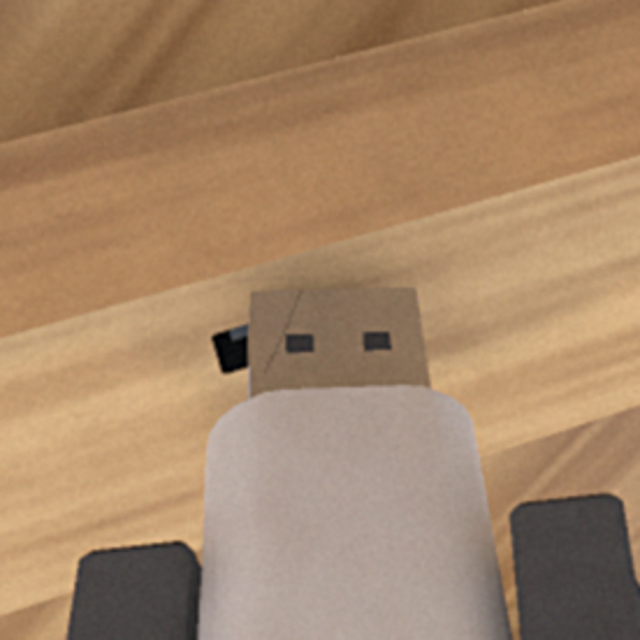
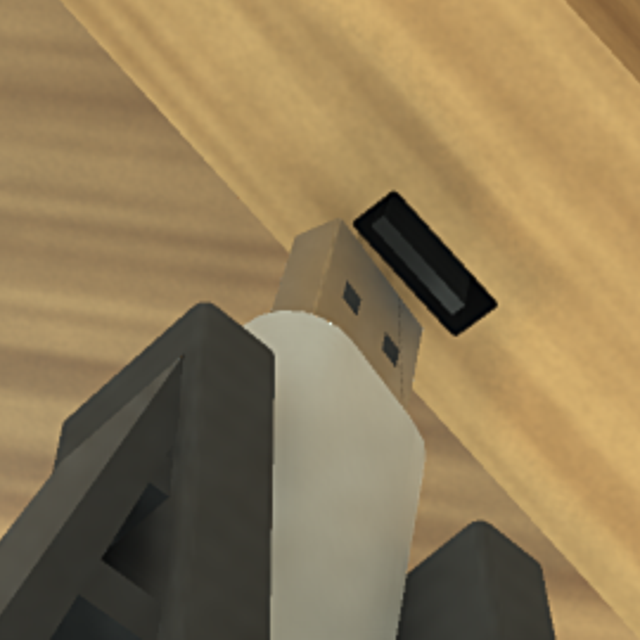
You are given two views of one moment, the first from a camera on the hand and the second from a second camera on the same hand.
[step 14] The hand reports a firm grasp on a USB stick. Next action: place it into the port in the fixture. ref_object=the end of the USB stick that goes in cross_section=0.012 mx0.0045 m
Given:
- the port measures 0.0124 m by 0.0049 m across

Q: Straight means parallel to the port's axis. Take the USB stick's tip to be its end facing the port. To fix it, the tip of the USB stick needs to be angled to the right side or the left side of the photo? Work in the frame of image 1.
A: It needs to be angled to the left side.
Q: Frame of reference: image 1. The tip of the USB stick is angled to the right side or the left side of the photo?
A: It is angled to the right side.
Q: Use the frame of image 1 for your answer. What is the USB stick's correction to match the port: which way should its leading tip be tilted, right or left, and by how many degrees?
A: Left, 8 degrees
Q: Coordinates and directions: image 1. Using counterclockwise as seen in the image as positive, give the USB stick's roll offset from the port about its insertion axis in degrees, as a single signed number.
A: -11
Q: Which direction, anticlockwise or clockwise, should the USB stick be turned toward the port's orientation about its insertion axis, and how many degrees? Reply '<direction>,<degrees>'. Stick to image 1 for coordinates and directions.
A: anticlockwise,11
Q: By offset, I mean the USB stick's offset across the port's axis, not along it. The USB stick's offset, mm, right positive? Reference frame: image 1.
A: 2.9 mm
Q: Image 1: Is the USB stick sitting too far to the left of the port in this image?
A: No
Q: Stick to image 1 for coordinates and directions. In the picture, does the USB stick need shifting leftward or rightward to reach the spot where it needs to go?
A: It needs shifting leftward.
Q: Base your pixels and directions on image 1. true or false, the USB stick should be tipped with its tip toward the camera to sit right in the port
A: true
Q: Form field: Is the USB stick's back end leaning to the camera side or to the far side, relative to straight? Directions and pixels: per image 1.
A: The back end leans 8° to the camera side.
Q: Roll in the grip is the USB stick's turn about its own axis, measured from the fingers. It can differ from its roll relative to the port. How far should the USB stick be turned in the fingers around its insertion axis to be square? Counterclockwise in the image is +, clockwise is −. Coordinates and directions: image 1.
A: 11°
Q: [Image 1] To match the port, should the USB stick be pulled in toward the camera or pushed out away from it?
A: Pushed out
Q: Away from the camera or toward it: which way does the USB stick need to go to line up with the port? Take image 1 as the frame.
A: away
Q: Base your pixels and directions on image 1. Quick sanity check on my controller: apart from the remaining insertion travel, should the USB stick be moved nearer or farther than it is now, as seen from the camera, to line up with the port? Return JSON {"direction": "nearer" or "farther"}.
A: {"direction": "farther"}
